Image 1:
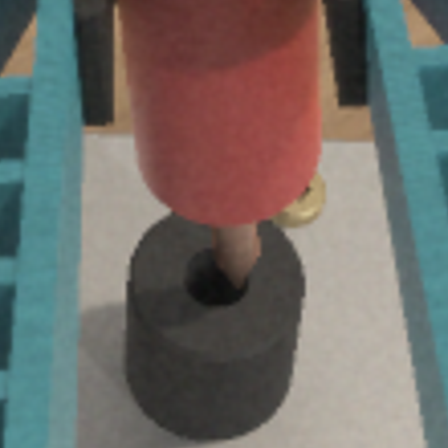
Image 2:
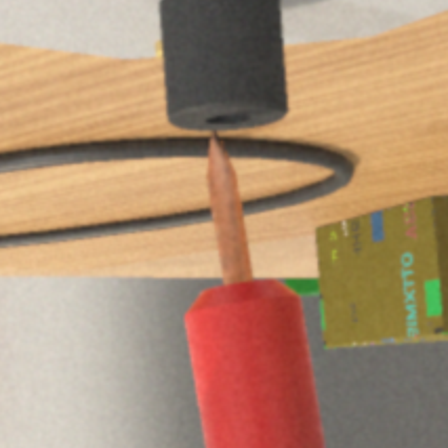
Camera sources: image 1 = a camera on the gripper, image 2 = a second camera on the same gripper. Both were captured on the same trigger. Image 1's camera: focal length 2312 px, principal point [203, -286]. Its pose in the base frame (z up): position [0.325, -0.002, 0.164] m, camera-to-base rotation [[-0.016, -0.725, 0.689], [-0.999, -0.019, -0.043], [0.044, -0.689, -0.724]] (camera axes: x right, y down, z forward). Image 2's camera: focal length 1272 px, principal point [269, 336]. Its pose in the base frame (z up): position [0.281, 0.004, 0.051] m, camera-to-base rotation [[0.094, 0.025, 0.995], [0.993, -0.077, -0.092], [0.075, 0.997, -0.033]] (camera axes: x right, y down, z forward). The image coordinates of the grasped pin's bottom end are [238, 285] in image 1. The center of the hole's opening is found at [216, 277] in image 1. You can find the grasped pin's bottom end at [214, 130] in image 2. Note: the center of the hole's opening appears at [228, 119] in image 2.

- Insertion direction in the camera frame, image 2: [-0.07, -1.00, 0.03]
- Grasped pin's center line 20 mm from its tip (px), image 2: [247, 332]

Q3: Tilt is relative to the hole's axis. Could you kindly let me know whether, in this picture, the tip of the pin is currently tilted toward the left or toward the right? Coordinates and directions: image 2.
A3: The tip is tilted toward the left.

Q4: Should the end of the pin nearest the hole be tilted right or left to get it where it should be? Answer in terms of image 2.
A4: right
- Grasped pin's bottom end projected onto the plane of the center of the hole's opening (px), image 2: [213, 118]
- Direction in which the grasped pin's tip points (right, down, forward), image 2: [-0.16, -0.99, 0.05]
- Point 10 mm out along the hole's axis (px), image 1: [224, 197]
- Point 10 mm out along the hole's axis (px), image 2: [235, 220]

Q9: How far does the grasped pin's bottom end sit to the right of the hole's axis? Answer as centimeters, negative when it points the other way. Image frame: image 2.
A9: -0.1

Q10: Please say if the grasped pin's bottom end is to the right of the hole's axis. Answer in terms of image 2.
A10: No
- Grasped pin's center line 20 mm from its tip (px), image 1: [226, 120]

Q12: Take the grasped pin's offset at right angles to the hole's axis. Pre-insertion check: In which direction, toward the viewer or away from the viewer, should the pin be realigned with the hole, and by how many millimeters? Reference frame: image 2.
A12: Away from the viewer, 1 mm
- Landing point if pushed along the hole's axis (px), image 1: [237, 295]

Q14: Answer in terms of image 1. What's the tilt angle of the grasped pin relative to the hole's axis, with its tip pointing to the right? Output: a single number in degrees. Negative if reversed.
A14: +5
